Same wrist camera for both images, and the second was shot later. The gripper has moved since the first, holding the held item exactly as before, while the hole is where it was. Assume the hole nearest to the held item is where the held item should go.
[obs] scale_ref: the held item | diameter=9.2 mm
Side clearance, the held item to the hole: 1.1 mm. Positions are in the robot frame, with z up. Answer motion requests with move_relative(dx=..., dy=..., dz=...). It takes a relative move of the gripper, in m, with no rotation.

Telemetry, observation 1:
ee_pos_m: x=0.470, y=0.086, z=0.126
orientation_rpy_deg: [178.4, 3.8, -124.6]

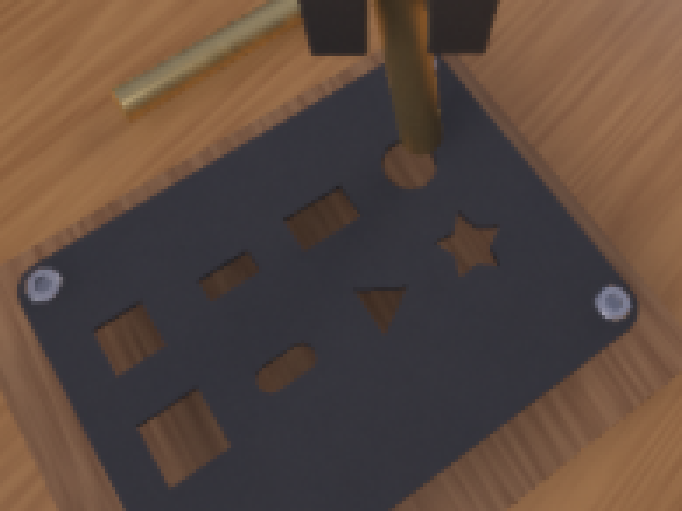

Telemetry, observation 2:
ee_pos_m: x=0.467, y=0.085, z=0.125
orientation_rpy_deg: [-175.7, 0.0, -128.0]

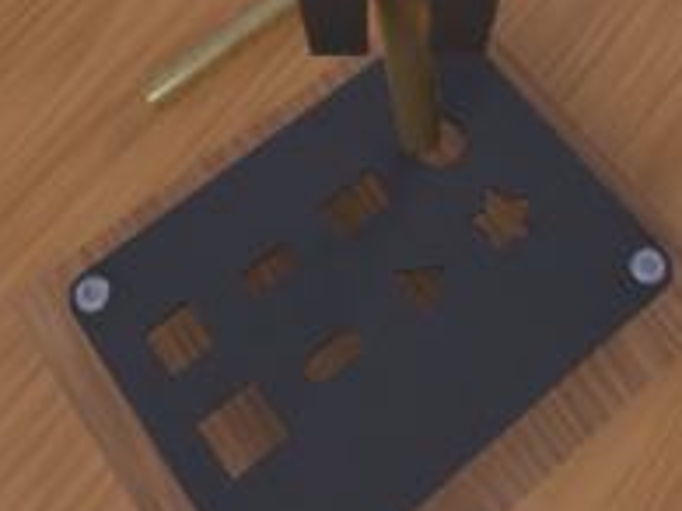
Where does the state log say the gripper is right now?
x=0.467, y=0.085, z=0.125
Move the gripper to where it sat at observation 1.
move_relative(dx=0.003, dy=0.001, dz=0.001)
